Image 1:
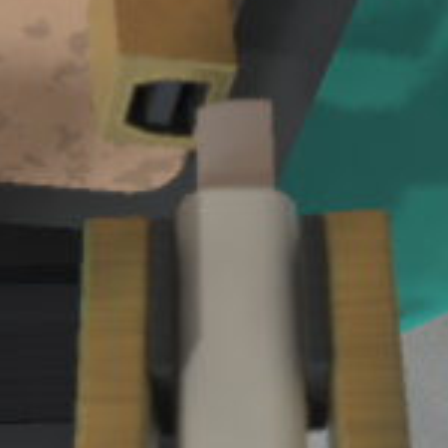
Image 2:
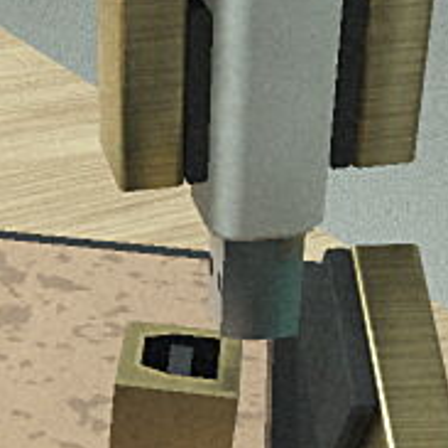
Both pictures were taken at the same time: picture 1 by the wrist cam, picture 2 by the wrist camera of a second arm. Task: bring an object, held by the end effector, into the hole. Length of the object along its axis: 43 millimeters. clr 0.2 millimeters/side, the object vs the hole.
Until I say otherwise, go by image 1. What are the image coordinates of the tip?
[234, 125]
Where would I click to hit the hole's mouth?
[165, 107]
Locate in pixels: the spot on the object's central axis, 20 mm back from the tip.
[238, 293]
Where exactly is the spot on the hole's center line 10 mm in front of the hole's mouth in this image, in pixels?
[173, 183]
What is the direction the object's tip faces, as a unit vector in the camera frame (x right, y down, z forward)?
[-0.01, -0.87, 0.50]
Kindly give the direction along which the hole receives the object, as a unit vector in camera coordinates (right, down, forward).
[-0.10, -0.85, 0.52]
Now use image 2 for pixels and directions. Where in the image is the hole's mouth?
[180, 354]
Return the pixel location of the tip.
[249, 320]
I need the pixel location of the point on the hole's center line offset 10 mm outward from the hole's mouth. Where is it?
[191, 264]
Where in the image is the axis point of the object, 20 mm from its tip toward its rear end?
[260, 131]
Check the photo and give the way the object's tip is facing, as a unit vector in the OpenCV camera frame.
[0.07, 0.82, 0.57]
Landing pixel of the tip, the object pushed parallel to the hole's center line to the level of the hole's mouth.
[245, 351]
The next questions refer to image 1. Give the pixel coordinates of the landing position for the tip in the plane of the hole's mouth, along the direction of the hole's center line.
[230, 99]
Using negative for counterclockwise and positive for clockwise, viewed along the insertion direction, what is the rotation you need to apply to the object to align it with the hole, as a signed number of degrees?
+16°
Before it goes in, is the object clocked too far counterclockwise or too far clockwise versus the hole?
counterclockwise
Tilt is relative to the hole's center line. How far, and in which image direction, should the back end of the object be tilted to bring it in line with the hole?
5° to the right
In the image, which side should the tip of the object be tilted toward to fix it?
Left
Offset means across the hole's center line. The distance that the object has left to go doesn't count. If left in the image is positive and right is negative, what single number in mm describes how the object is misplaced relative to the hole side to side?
-7 mm
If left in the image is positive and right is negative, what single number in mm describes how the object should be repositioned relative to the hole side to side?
+7 mm
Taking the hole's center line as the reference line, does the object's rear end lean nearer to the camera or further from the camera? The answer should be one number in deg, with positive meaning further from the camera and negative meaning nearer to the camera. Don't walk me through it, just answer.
1
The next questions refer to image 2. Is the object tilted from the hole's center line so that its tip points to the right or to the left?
Right
